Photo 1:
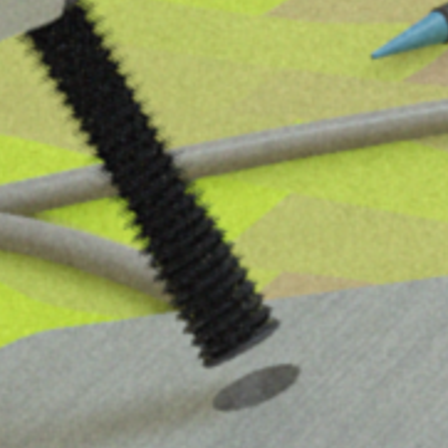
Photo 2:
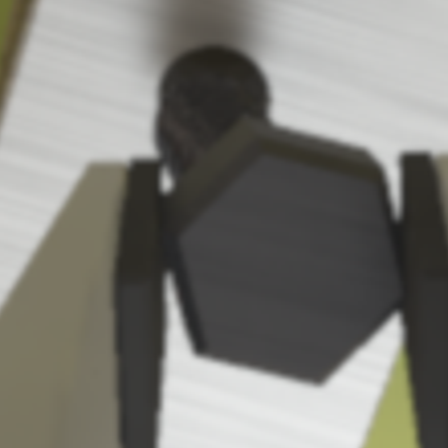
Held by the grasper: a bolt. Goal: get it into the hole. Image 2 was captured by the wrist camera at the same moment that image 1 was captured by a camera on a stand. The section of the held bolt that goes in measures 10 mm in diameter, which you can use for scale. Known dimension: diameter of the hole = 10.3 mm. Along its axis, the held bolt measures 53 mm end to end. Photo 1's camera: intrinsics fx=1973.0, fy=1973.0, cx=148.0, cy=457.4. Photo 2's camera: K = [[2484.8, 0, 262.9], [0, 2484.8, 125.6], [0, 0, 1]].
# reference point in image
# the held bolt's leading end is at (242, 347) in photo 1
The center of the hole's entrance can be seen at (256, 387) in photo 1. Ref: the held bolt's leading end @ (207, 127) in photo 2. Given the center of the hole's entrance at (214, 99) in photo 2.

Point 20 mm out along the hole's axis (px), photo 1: (186, 223)
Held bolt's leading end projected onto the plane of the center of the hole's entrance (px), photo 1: (260, 388)
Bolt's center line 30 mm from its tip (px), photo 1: (102, 101)
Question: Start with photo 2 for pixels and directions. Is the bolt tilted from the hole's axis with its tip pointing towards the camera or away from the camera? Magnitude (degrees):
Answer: Away, 11°
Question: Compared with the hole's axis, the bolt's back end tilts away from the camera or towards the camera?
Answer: Towards
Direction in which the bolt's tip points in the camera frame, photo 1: [0.50, 0.85, 0.16]
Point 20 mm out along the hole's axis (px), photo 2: (210, 185)
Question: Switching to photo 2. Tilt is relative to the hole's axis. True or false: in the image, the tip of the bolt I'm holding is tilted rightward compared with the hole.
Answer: False
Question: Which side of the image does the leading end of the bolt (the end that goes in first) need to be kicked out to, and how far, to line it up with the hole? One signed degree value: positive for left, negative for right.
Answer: -7°
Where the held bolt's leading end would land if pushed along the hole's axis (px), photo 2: (208, 106)
